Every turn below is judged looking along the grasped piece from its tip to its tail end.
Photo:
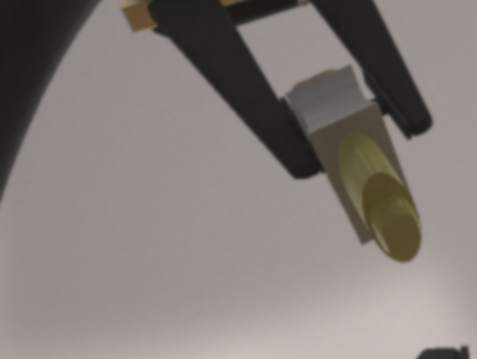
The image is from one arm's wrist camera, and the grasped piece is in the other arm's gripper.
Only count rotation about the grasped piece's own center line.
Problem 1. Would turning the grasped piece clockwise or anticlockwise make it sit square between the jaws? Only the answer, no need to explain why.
Clockwise

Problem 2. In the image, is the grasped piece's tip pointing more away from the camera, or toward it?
Toward
